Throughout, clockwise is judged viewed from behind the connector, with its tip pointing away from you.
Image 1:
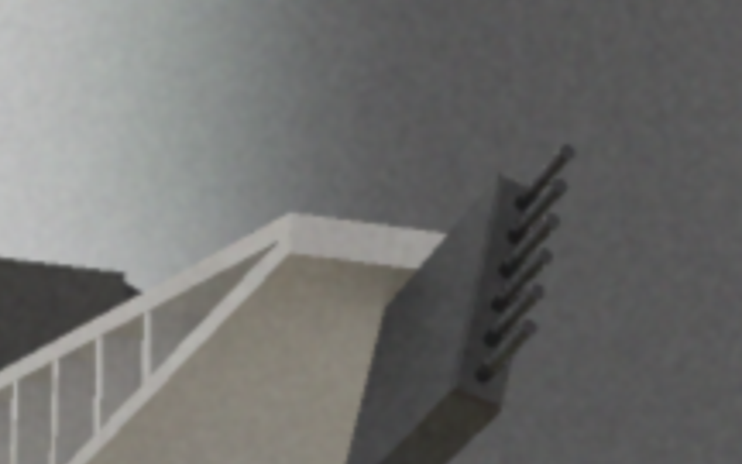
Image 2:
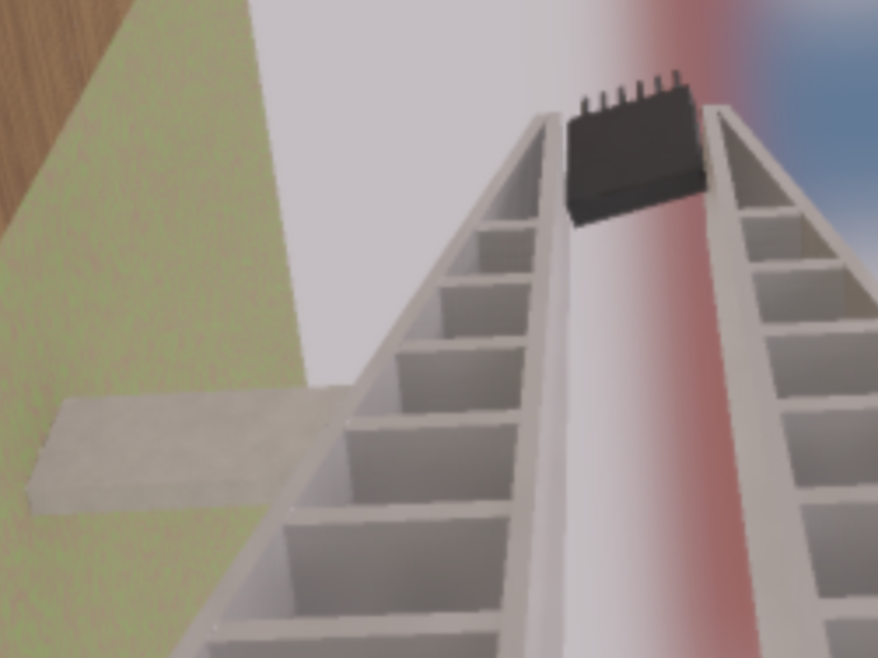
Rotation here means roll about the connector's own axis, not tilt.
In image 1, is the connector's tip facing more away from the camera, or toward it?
Toward
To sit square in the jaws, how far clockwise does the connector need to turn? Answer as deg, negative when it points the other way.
15
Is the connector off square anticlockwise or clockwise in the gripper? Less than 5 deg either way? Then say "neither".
Anticlockwise
